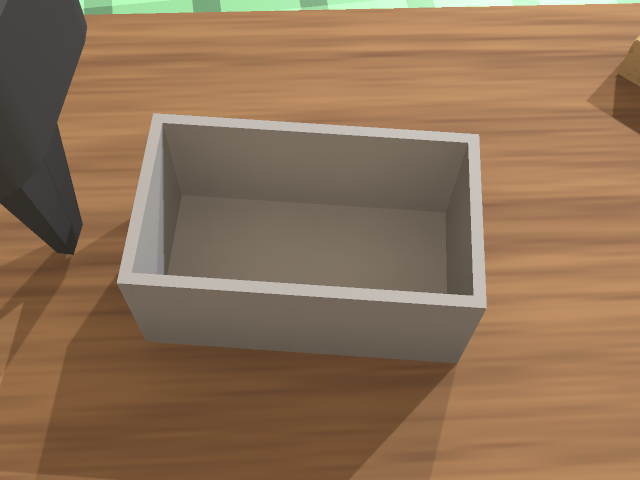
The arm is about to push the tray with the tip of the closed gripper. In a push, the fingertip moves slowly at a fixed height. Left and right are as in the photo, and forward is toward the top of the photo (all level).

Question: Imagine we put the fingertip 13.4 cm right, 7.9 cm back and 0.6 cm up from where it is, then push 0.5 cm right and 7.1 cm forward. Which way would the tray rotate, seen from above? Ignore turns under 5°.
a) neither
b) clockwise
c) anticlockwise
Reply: c
